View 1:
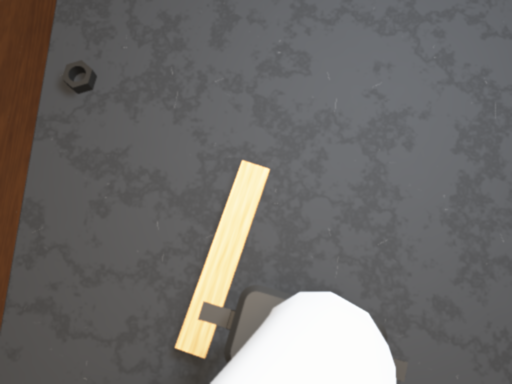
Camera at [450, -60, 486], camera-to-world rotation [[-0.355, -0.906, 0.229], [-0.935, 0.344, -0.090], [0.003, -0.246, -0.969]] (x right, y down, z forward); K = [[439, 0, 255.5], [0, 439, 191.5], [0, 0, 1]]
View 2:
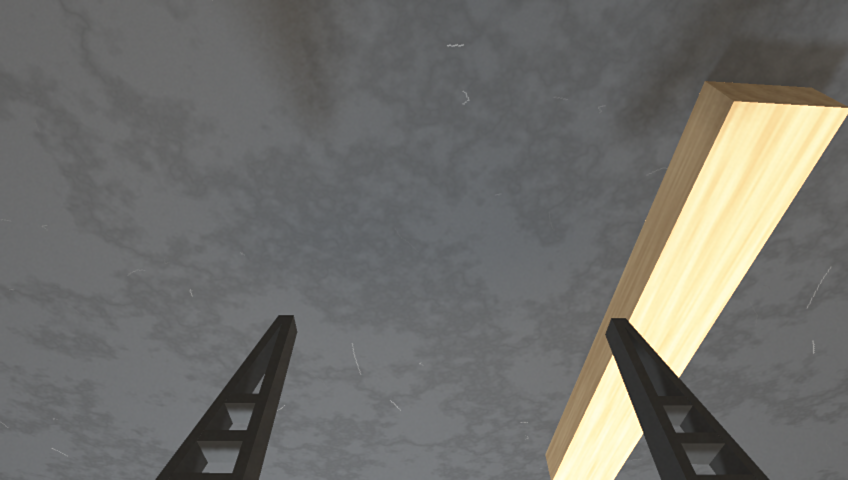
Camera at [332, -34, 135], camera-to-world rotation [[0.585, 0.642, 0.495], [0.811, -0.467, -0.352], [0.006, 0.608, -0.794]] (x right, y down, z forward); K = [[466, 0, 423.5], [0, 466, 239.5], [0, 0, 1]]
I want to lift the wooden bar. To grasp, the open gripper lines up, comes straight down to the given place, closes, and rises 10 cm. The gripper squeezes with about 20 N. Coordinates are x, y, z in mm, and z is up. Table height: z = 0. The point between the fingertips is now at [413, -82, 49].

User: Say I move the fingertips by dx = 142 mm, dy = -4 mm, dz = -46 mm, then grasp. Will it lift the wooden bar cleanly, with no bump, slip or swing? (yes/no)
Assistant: yes

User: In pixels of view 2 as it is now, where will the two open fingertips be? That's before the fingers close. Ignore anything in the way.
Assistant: [514, 414] and [681, 415]

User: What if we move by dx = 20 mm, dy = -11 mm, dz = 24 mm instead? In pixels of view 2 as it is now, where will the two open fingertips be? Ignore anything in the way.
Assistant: [302, 455] and [628, 456]

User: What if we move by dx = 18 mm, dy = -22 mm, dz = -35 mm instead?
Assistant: [309, 303] and [540, 305]
